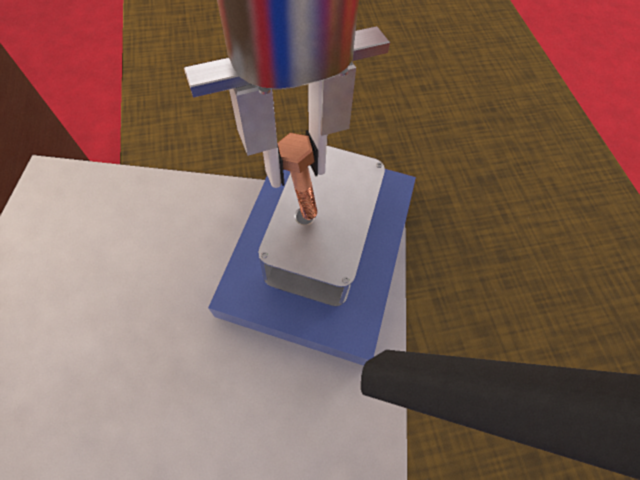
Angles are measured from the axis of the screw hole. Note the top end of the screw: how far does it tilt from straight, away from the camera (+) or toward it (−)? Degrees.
-2°
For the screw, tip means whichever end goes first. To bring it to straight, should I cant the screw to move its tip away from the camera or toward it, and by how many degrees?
Tip toward the camera, 2°
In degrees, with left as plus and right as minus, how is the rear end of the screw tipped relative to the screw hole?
+8°
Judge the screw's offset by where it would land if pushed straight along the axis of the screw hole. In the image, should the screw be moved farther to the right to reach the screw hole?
No
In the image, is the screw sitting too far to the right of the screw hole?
Yes
